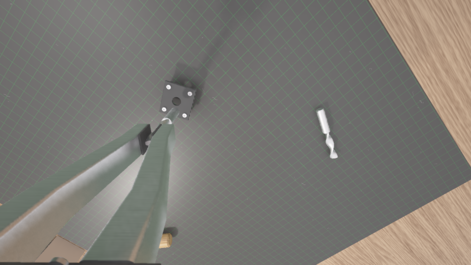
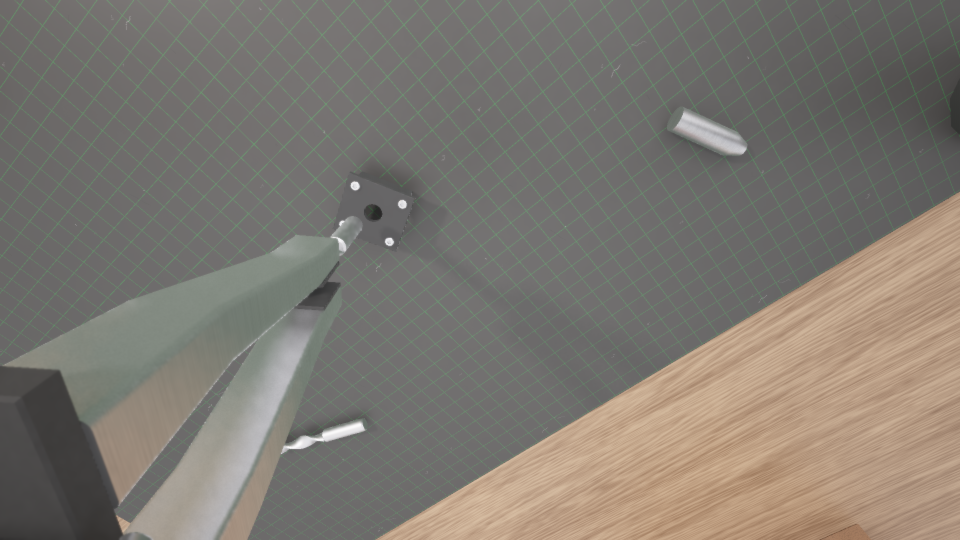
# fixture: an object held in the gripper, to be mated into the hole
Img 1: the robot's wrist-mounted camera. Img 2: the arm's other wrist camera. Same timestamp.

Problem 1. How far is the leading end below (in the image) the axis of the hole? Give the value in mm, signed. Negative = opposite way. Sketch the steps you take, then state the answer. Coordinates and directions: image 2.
Leading end at (354, 224), hole at (373, 213)
Gap along the axis ≈ 15.7 mm
Pushed straight in, it lands at (361, 215)
Its miss has a component of 2.4 px toward the bottom of the picture
Scale that way ≈ 1.68 px/mm
Offset = 2.4 / 1.68 = 1.4 mm
Answer: 1.4

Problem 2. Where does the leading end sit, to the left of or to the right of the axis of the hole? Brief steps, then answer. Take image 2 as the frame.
Leading end at (354, 224), hole at (373, 213)
Gap along the axis ≈ 15.7 mm
Pushed straight in, it lands at (361, 215)
Its miss has a component of 11.9 px to the left
Scale that way ≈ 1.73 px/mm
Offset = 11.9 / 1.73 = 6.9 mm
Answer: left
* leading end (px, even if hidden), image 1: (175, 111)
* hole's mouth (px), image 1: (176, 101)
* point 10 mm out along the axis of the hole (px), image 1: (174, 104)
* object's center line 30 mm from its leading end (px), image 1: (167, 121)
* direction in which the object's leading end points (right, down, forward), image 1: [0.00, -0.42, 0.91]
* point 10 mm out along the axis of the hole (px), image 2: (369, 218)
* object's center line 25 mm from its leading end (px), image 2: (340, 240)
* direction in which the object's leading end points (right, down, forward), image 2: [0.00, -0.42, 0.91]
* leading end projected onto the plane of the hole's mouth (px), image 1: (178, 107)

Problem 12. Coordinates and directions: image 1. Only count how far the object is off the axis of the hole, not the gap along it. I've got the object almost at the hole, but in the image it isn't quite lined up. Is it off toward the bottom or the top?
bottom

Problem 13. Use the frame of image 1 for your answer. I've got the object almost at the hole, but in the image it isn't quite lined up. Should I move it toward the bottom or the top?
top
